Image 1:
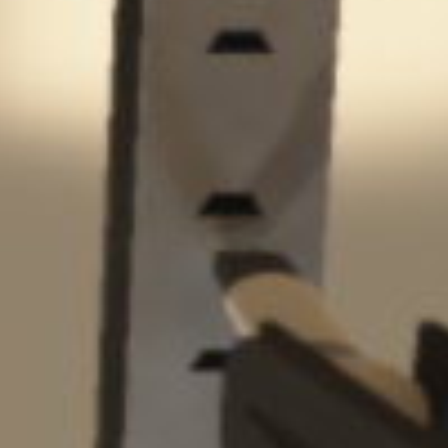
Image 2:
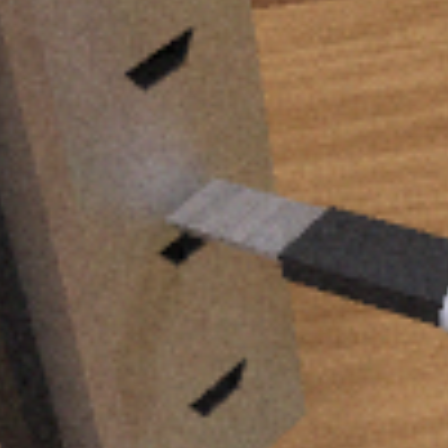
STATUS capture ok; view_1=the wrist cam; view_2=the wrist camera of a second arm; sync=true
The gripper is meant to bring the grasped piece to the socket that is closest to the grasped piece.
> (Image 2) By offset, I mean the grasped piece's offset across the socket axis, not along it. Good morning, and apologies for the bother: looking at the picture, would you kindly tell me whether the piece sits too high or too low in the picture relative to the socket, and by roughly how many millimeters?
Too high, by 3.0 mm
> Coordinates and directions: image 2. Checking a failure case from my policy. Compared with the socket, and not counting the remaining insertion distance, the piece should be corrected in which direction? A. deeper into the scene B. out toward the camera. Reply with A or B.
A
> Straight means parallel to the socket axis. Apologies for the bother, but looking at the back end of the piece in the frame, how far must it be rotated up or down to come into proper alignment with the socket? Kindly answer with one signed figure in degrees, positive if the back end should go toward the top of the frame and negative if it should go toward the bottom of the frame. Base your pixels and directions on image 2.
-8°
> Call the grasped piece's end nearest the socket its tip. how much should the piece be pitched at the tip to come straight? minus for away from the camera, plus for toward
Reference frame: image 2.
+5°
